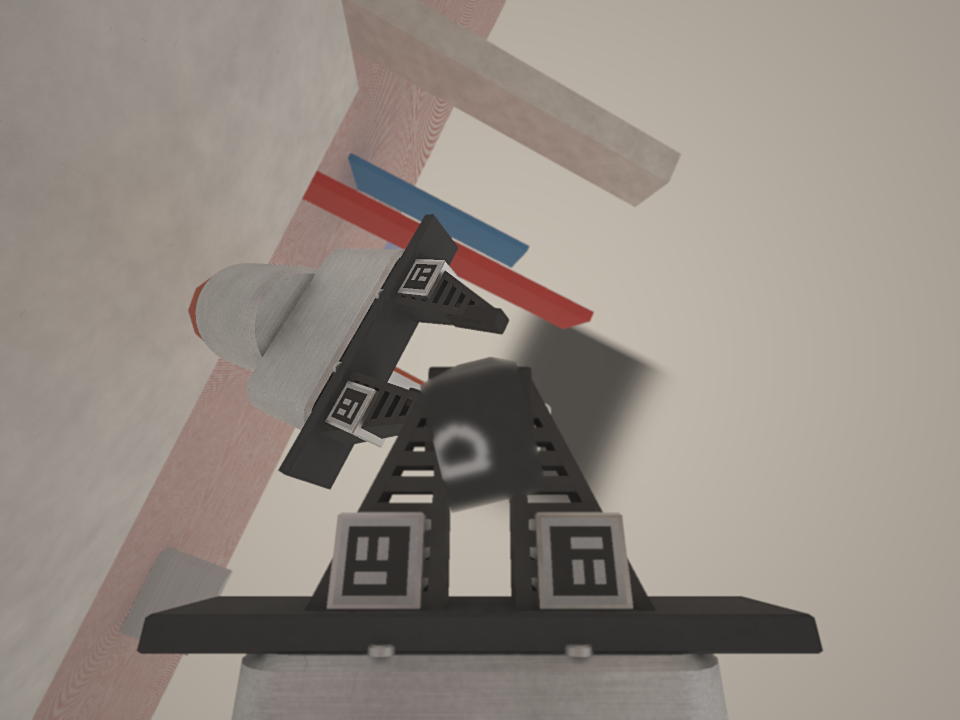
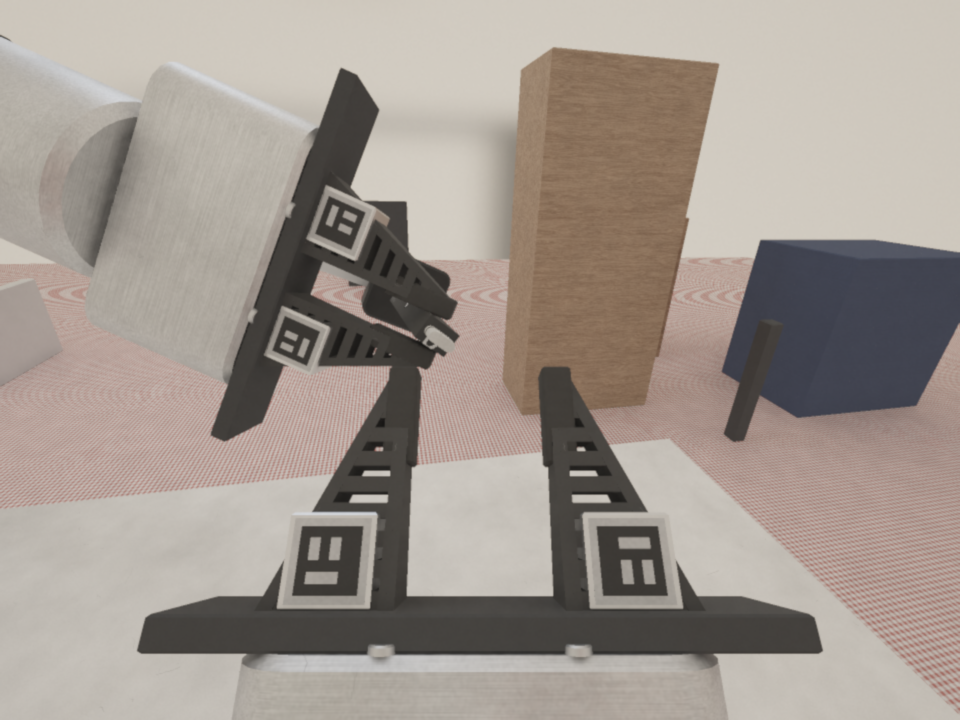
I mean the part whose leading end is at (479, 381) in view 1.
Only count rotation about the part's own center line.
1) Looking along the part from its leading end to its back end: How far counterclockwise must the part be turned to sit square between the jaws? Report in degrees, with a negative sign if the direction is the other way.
14
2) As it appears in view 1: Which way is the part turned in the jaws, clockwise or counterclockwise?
Counterclockwise
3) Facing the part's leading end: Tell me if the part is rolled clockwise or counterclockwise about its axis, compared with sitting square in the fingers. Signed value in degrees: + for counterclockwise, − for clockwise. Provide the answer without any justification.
-14
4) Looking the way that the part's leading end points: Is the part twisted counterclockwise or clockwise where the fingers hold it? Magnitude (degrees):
14° counterclockwise
